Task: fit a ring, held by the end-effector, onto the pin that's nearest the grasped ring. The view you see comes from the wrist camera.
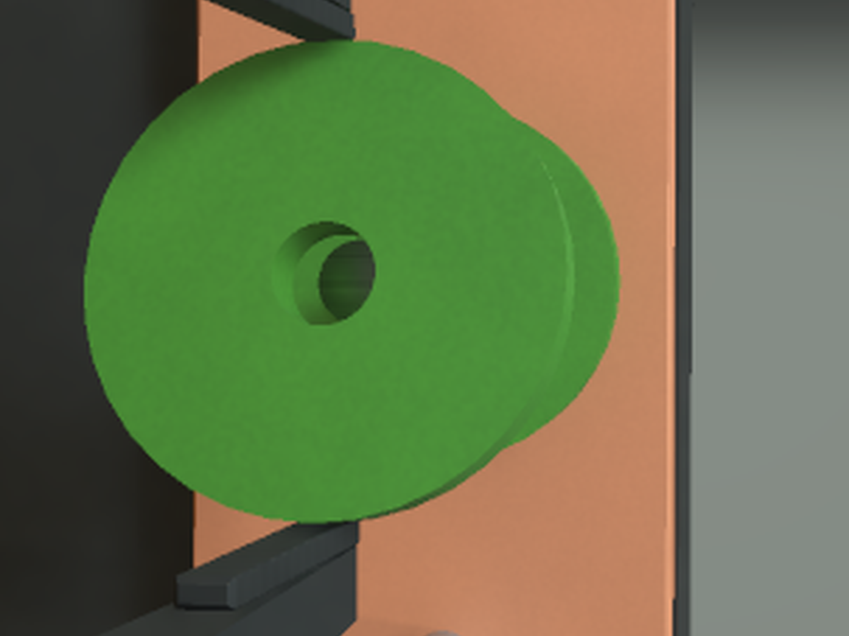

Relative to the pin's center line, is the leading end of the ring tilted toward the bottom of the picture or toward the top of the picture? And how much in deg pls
Down, 10°

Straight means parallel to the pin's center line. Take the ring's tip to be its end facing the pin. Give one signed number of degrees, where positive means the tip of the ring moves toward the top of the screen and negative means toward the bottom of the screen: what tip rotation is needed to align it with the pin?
10

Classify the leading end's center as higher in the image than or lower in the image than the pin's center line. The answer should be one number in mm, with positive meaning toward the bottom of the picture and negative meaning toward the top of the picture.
0.0

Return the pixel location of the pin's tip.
(361, 283)

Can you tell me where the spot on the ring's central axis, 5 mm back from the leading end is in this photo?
(324, 274)

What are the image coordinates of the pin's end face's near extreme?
(403, 281)

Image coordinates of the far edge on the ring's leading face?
(113, 291)

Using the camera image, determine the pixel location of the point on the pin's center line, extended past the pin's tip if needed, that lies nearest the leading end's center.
(342, 283)

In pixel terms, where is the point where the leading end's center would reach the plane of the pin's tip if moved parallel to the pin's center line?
(360, 283)
